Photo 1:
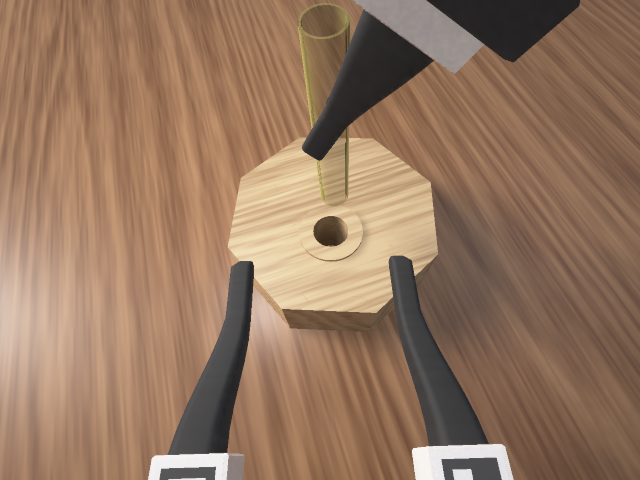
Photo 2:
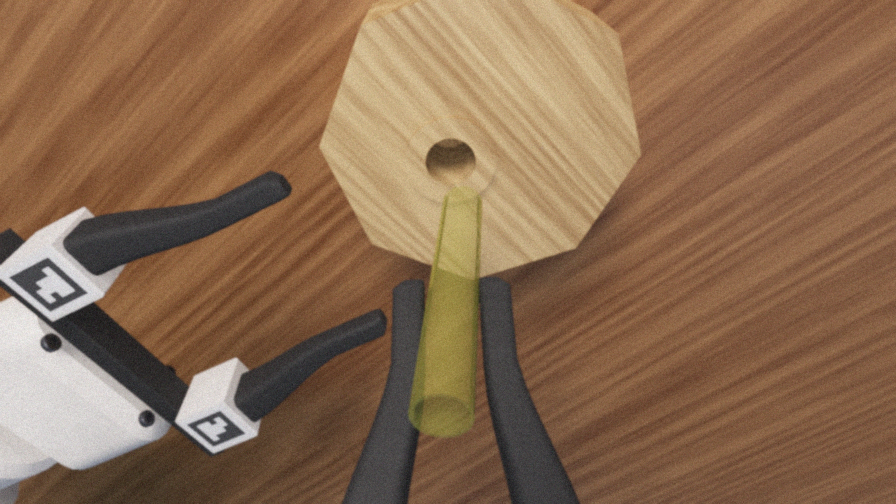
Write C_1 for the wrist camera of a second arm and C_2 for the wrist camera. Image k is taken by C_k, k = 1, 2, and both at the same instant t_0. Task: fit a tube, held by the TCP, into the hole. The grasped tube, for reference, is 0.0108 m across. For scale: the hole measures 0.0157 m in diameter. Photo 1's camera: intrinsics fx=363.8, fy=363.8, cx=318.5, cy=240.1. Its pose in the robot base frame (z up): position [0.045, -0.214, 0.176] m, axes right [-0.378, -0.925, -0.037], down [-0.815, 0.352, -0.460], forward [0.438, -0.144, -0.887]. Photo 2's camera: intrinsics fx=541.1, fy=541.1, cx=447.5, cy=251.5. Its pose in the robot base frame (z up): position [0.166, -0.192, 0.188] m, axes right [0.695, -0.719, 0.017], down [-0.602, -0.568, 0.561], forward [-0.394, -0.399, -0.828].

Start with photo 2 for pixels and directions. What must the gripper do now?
Tilt the tube's tail end 5° right, pivoting on its tip. Shift the tube 2.7 mm left. Then guide it straight in.
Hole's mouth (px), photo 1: (330, 231)
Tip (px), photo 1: (334, 194)
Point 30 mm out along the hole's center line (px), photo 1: (330, 192)
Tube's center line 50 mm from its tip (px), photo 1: (328, 97)
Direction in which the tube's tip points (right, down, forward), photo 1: [0.07, 0.39, 0.92]
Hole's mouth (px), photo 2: (450, 162)
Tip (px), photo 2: (462, 203)
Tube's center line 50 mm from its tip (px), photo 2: (450, 328)
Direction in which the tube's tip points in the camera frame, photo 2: [0.07, -0.56, 0.83]
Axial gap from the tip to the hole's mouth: 25.4 mm
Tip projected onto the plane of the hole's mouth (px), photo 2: (459, 164)
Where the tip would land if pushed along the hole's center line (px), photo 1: (334, 226)
